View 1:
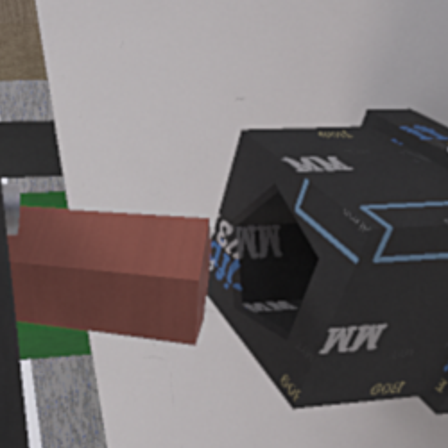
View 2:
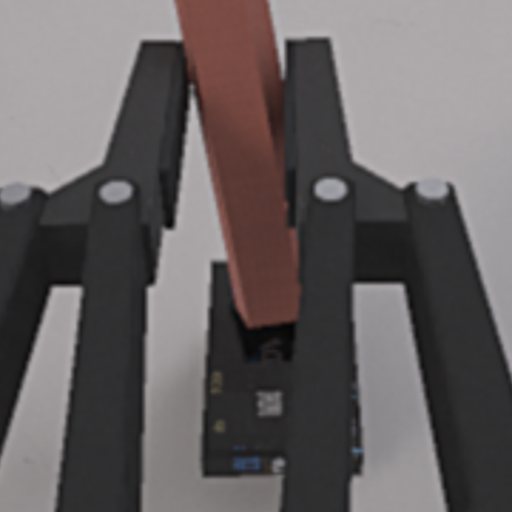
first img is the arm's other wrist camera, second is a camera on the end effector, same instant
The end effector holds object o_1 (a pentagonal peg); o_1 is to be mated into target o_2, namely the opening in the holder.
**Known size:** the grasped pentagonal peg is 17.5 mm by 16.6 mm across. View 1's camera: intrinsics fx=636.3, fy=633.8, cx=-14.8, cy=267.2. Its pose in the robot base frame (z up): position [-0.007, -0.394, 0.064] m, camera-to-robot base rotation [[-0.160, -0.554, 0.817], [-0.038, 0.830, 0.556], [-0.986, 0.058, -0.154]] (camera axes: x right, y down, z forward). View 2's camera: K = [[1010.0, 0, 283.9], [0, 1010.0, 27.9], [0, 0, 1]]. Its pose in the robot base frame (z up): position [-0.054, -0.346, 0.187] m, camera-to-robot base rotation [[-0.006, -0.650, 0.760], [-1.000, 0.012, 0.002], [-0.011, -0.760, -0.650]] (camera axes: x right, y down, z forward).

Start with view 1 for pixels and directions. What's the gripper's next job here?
Swing the pentagonal peg's tail end 10° down in the image and 32° towards the camera, pivoting on its tip. Shift the pentagonal peg 2.3 mm up in the image and 3.2 mm away from the camera. Then guide it straight in.
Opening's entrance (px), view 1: (265, 262)
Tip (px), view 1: (204, 282)
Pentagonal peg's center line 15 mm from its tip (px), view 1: (98, 271)
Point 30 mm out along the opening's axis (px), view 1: (69, 274)
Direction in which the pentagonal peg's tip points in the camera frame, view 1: [0.91, 0.10, -0.39]
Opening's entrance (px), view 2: (280, 321)
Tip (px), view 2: (279, 305)
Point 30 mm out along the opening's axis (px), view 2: (278, 228)
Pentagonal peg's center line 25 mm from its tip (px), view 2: (255, 181)
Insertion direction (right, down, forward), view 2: [0.01, 0.76, 0.65]
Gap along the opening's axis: 11.6 mm
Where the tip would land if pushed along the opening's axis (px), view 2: (280, 339)
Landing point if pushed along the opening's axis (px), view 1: (280, 277)
